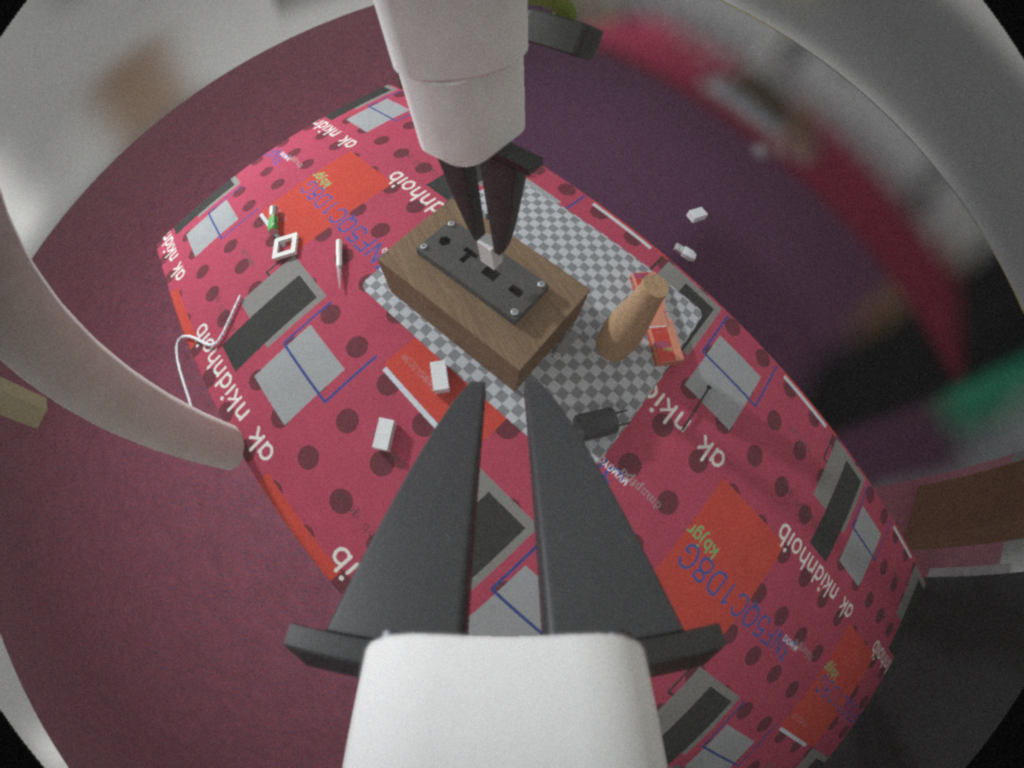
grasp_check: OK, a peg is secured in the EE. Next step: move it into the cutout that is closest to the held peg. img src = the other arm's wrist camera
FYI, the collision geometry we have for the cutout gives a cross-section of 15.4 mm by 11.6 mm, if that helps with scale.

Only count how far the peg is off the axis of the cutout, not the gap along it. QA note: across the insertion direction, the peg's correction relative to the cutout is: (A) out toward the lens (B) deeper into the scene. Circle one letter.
B
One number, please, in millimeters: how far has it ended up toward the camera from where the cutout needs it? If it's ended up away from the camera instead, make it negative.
+2.6 mm
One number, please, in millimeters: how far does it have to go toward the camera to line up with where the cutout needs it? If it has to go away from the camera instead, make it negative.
-2.6 mm
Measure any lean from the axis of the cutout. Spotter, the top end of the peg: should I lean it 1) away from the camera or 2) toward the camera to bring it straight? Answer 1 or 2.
1
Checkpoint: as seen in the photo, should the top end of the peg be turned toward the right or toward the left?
right
